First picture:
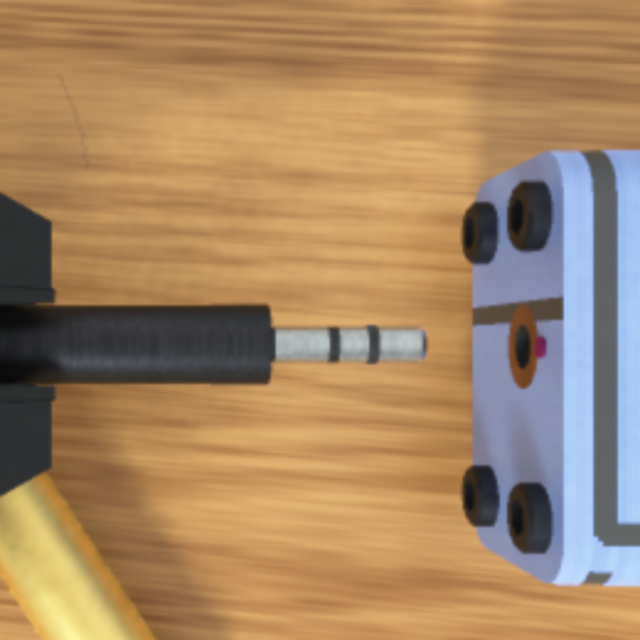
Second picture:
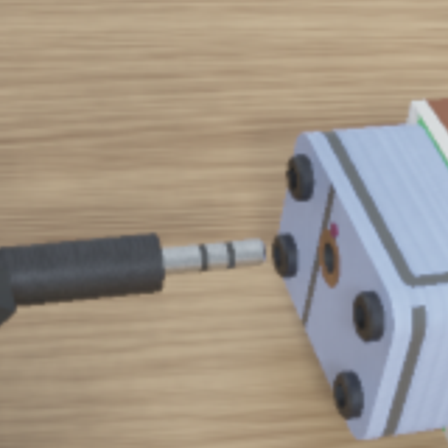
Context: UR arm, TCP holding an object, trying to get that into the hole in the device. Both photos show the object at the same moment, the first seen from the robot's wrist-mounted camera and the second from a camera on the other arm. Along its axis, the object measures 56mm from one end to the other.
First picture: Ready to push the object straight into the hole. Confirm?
Not yet. Move the object 2.2 mm to the far side. Then guide it straight in.
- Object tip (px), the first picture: (423, 344)
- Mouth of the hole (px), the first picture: (523, 347)
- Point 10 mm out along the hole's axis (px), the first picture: (411, 347)
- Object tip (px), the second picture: (262, 251)
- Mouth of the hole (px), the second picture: (329, 258)
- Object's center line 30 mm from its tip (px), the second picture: (30, 275)
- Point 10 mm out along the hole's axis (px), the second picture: (256, 266)
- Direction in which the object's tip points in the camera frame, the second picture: [0.97, -0.08, 0.23]
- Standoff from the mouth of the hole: 9.4 mm
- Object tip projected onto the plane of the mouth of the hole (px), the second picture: (331, 244)
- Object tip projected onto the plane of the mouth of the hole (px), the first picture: (531, 344)
